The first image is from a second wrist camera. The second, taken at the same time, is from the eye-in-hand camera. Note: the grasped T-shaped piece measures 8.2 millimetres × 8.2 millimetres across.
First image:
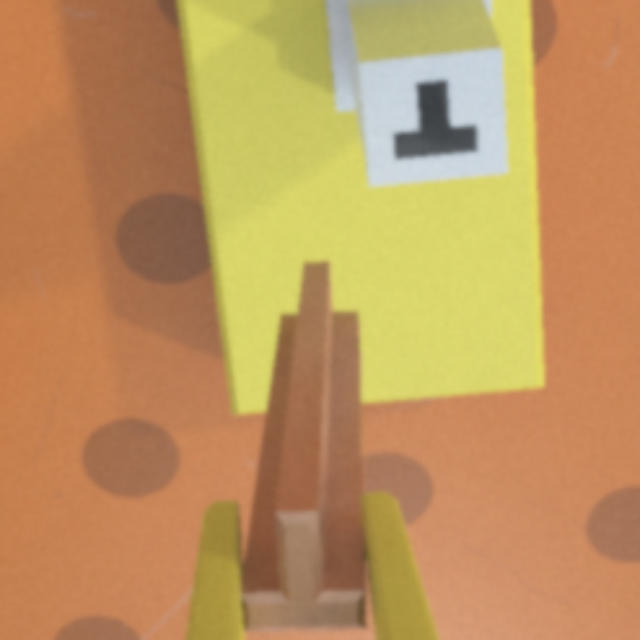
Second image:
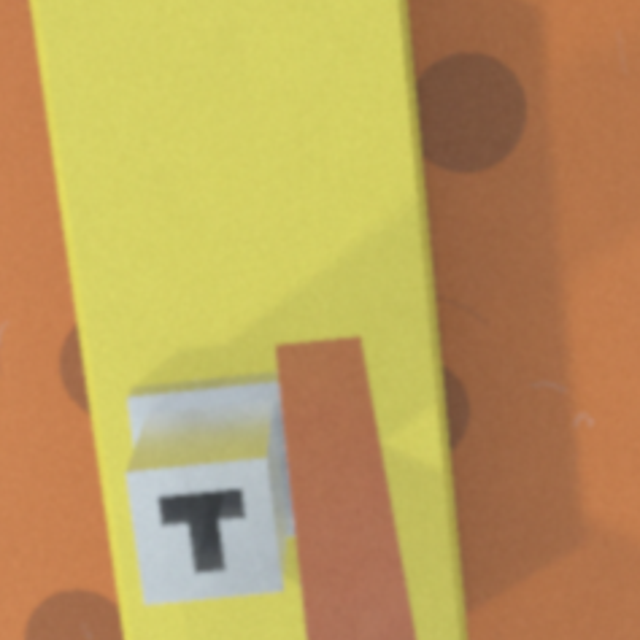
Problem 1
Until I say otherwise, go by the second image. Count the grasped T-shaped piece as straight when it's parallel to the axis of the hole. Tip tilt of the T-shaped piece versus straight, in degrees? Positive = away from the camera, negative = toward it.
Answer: -17°

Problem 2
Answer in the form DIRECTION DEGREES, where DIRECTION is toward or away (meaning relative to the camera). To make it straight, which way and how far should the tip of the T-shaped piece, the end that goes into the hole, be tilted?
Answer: away 17

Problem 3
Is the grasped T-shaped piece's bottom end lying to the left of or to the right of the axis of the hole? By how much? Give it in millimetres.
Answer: Right, 9.5 mm

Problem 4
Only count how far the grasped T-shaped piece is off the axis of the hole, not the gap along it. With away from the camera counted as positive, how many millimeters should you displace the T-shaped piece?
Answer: 19.6 mm

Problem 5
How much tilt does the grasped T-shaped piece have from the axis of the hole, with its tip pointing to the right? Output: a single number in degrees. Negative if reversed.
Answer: -7

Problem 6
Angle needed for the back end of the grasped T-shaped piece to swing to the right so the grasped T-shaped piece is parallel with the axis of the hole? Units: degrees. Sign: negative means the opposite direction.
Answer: -7
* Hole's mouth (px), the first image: [434, 118]
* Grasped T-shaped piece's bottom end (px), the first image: [318, 298]
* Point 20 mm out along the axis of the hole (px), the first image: [459, 212]
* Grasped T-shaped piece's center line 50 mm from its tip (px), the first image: [308, 455]
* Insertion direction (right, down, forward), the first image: [0.03, -0.44, 0.90]
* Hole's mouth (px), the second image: [204, 532]
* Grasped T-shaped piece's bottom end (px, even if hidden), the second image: [320, 373]
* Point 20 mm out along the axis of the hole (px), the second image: [191, 603]
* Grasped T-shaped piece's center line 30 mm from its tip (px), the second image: [347, 563]
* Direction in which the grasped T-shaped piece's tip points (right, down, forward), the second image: [-0.03, -0.55, 0.83]
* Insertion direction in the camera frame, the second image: [0.06, -0.27, 0.96]
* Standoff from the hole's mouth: 5.8 mm
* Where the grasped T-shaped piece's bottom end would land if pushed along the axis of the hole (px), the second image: [320, 359]
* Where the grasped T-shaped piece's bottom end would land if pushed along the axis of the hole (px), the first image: [315, 270]
